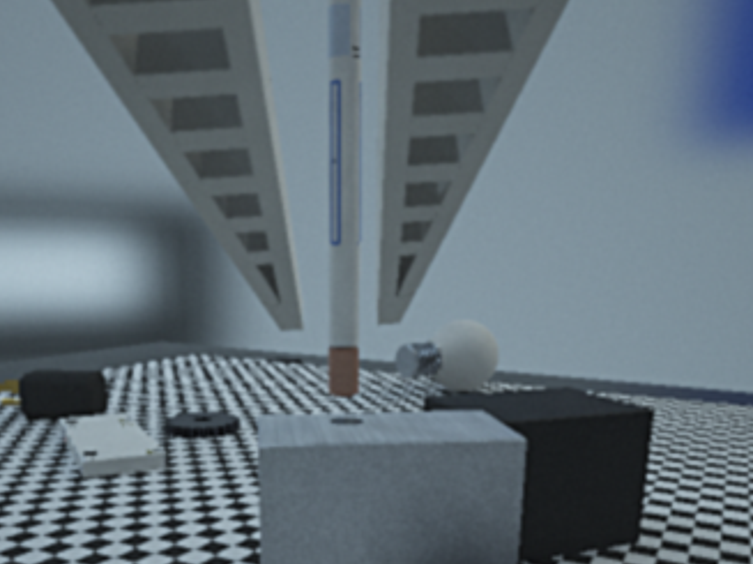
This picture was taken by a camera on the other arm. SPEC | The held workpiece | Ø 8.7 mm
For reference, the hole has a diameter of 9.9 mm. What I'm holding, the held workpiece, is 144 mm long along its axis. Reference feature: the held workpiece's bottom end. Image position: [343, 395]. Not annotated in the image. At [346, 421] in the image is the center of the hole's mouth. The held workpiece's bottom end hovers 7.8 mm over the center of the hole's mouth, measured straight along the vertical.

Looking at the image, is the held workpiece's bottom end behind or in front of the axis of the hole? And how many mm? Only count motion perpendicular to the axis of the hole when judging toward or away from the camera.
Can't tell exactly from this view: somewhere between 8.0 mm in front and 5.0 mm behind. A closer look or another angle would help.
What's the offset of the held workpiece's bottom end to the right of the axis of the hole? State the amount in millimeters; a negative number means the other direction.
-0.9
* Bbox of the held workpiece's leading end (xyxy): [332, 392, 355, 397]
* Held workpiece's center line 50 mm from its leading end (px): [344, 212]
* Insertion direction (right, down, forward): [-0.01, 0.97, 0.23]
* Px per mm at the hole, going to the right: 3.5
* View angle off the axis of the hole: 77 degrees
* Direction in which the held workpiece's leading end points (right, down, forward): [0.00, 0.97, 0.24]
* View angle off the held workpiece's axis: 79 degrees
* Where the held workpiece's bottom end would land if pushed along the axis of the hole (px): [343, 421]
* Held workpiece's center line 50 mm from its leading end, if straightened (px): [345, 212]
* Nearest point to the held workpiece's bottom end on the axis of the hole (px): [346, 394]
